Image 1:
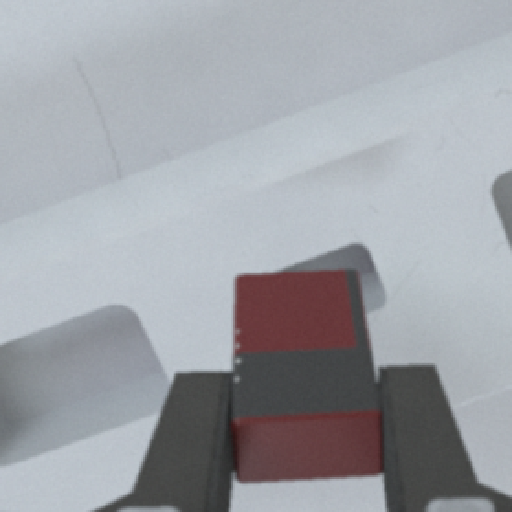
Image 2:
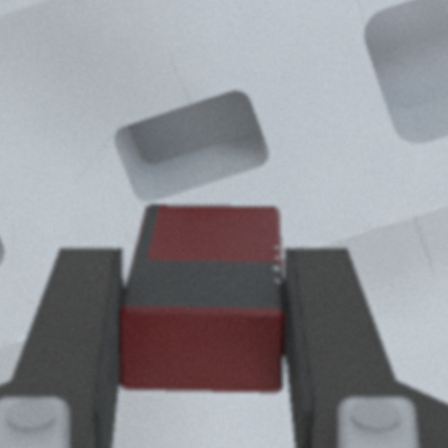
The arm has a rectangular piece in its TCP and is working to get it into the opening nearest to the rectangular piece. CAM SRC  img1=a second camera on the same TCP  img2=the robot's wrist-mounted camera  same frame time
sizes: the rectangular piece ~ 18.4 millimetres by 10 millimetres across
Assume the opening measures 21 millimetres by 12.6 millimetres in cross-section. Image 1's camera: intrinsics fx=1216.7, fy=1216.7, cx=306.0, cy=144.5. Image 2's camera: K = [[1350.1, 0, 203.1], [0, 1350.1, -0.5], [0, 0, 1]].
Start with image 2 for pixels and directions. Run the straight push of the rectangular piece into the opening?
Not yet. Swing the rectangular piece's tail end 5 degrees away from the camera, pivoting on its leading end. Roll it 19 degrees counterclockwise, as seen from its tail end. Shift the rectangular piece 3.3 mm left and 6.9 mm towards the camera. Then guide it straight in.
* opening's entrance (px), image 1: (317, 294)
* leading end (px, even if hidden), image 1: (297, 298)
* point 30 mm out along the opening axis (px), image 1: (321, 387)
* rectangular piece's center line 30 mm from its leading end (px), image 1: (306, 422)
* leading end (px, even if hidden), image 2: (212, 238)
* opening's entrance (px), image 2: (191, 146)
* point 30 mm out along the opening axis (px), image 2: (187, 235)
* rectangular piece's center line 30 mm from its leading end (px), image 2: (203, 330)
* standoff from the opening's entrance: 16.0 mm
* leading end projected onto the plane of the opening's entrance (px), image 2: (212, 191)
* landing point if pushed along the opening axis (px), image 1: (297, 255)
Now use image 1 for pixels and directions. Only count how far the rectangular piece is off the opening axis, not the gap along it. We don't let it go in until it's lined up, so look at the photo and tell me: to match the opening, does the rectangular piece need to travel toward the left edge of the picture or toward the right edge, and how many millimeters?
Toward the right edge, 3.1 mm
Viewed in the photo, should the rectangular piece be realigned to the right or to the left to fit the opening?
Right
